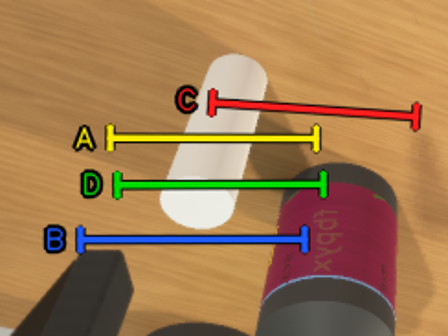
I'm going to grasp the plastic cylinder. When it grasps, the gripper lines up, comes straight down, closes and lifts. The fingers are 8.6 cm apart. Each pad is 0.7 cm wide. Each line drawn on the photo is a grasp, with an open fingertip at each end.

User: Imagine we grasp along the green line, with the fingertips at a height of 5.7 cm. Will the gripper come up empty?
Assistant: Yes
